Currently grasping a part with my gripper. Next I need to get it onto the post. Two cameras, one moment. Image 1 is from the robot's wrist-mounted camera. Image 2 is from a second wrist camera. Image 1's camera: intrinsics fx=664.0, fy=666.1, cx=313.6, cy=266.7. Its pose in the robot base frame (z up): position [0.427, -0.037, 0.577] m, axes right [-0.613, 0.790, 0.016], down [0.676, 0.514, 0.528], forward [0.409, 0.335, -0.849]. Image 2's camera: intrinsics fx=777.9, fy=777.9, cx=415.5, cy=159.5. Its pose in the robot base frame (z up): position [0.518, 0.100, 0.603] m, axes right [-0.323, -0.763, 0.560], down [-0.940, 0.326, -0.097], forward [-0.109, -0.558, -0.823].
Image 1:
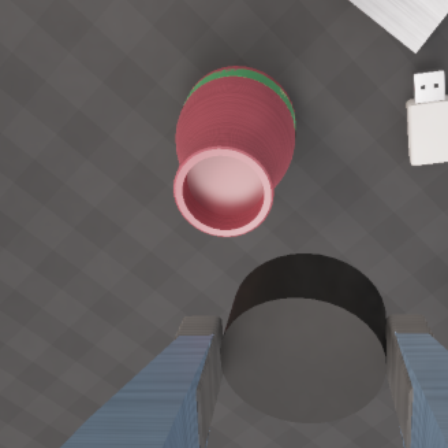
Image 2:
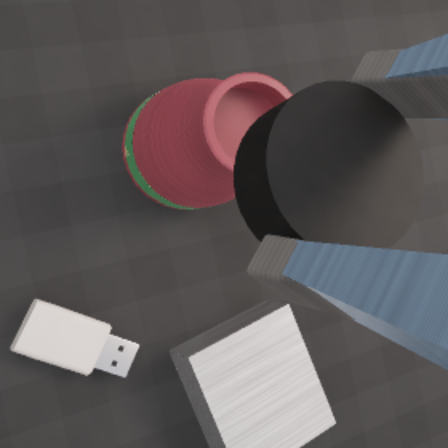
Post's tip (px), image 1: (223, 194)
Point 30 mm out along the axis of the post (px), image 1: (213, 239)
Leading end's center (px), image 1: (309, 316)
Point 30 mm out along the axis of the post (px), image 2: (298, 109)
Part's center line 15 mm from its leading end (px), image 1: (303, 358)
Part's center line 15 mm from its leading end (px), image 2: (345, 169)
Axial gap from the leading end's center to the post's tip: 67.5 mm
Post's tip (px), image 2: (256, 124)
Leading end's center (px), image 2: (311, 182)
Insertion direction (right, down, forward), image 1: [-0.02, -0.53, 0.85]
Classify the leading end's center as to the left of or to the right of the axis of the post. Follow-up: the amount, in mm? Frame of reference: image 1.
Right, 27.4 mm
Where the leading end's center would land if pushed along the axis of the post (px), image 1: (307, 195)
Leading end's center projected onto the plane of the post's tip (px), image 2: (209, 199)
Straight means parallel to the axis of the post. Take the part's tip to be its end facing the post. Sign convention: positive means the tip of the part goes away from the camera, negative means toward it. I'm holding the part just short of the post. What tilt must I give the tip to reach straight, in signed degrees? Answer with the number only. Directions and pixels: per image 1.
3
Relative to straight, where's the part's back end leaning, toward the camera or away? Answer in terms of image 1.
It's leaning away from the camera.
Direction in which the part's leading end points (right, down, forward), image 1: [0.09, -0.56, 0.82]
